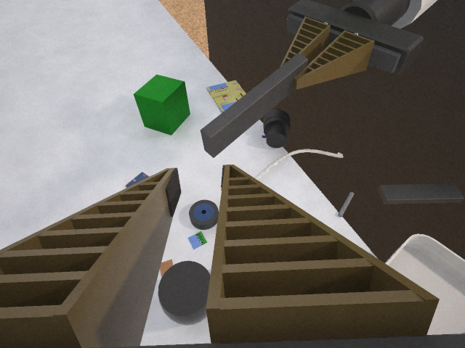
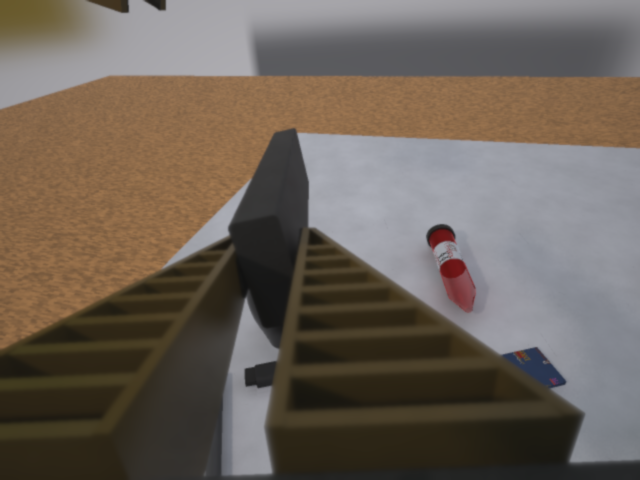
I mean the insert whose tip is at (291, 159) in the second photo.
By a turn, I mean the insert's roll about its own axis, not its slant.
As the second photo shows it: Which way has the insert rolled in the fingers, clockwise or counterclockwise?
counterclockwise

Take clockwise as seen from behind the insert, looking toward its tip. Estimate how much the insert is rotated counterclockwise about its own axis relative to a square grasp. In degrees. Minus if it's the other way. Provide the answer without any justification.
9
